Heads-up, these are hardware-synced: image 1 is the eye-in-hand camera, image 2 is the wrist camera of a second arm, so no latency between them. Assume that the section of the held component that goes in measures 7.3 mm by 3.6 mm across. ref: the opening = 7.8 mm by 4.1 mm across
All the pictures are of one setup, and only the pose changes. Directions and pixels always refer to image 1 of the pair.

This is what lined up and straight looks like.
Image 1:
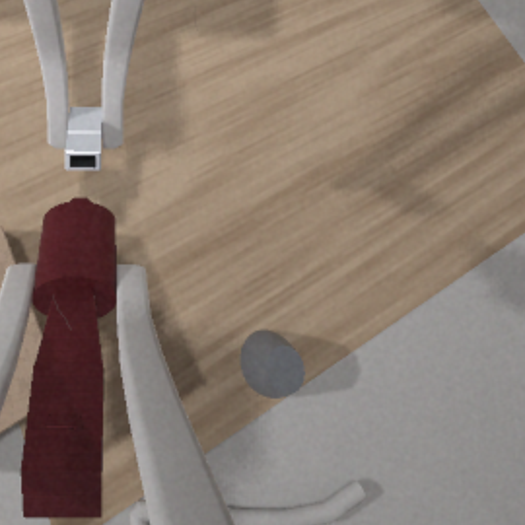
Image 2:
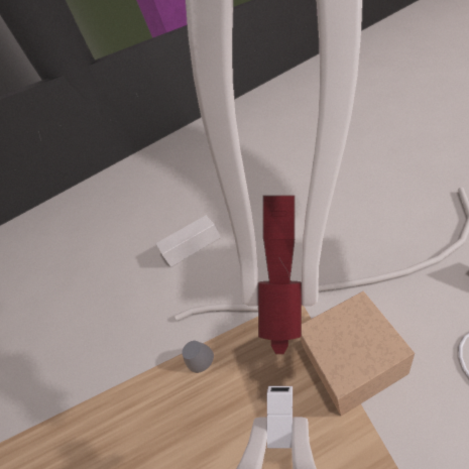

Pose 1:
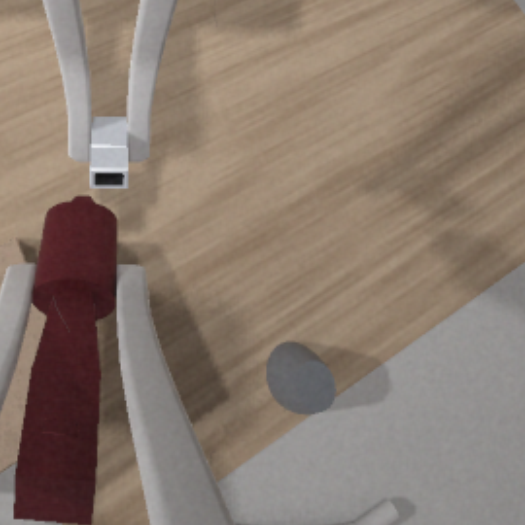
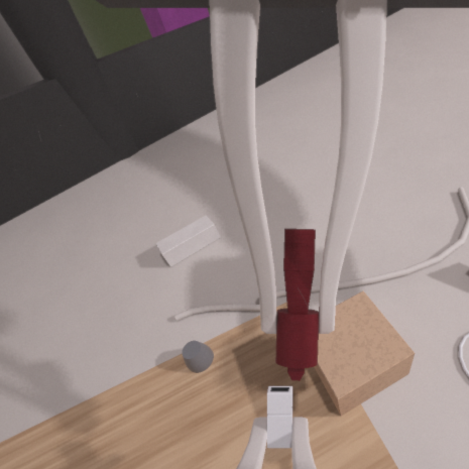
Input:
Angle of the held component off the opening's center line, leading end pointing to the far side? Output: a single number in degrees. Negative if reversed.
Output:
0
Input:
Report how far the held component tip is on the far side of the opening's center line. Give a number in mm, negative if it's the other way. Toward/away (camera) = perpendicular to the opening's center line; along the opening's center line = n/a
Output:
4.3
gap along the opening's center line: 2.2 mm

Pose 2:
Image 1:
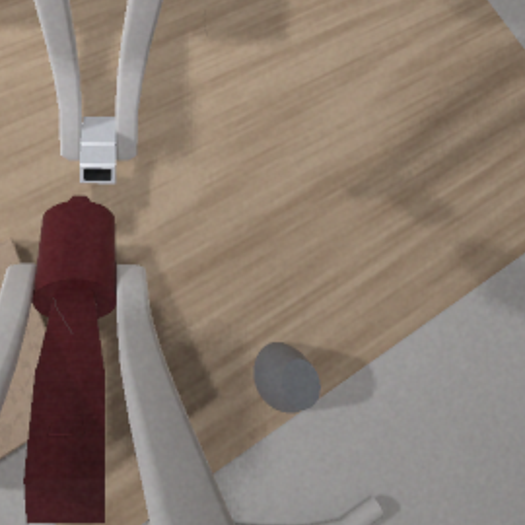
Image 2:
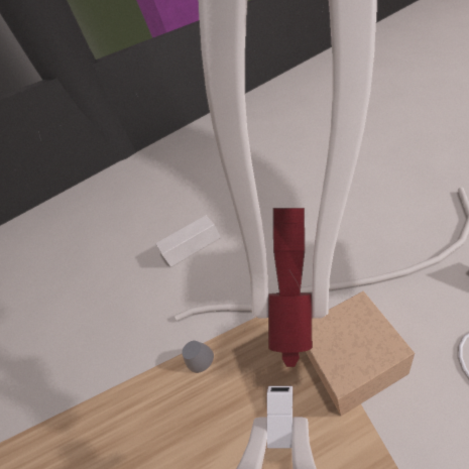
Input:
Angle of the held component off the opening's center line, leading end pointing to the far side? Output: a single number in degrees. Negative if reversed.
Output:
-2
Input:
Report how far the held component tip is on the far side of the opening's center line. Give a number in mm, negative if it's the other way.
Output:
-0.9
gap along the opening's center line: 10.4 mm

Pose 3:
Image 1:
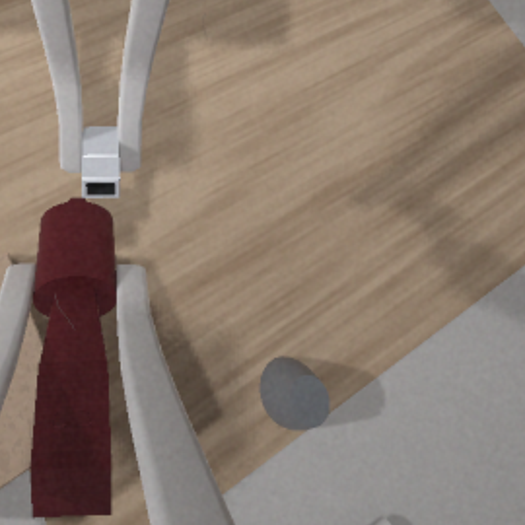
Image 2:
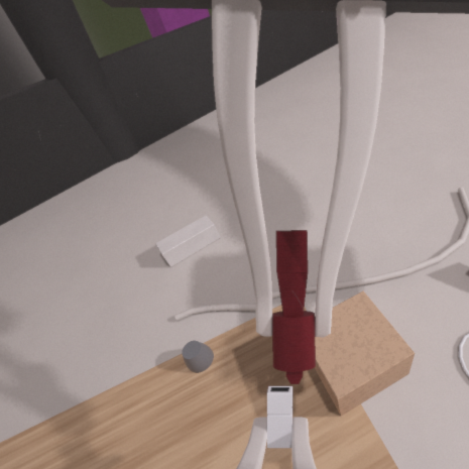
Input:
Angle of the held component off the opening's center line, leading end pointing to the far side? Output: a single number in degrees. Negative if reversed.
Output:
0
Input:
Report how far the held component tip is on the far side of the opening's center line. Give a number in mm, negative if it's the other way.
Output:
2.4
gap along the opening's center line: 1.5 mm

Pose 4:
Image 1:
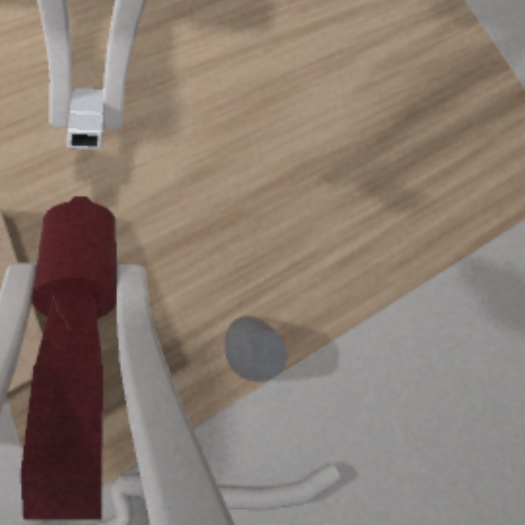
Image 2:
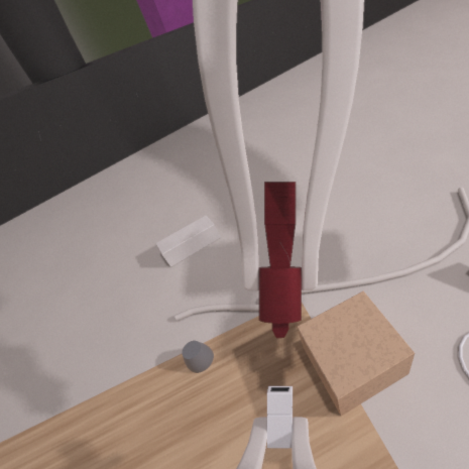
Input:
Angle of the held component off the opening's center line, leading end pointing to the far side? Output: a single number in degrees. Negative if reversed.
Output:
0
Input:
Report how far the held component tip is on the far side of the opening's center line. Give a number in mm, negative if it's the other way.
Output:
2.5
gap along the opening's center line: 21.4 mm
